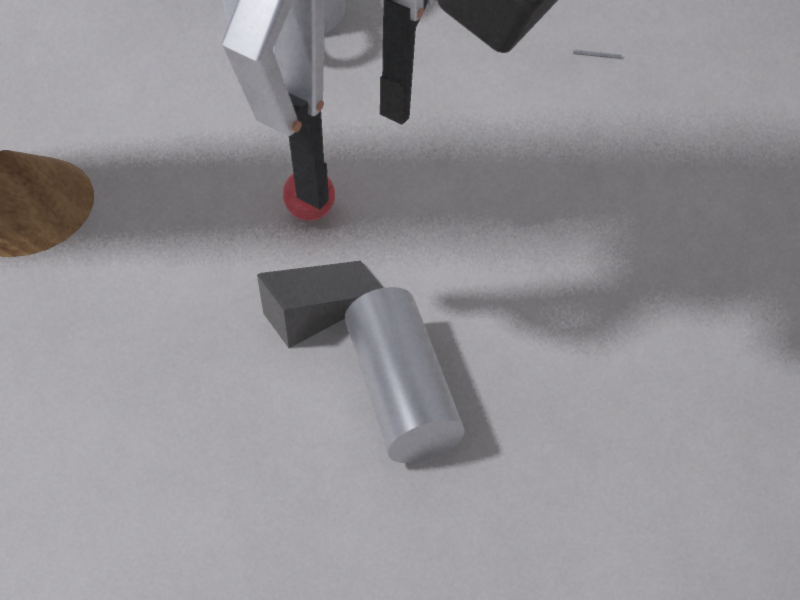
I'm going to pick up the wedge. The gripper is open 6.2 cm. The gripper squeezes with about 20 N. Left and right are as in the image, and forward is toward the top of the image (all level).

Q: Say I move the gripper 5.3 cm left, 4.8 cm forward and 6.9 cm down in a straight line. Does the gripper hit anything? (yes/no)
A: no
